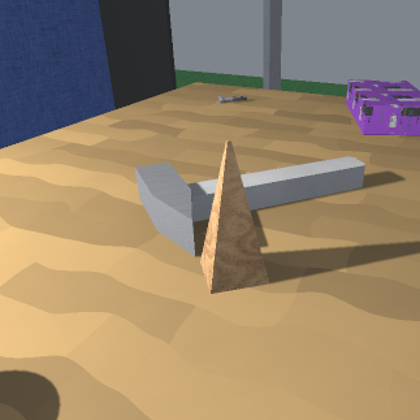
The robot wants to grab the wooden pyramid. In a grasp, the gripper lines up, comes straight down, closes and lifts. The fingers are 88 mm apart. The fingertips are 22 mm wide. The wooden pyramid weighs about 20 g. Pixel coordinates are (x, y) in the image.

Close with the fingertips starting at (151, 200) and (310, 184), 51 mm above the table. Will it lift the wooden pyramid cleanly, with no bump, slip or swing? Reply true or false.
true
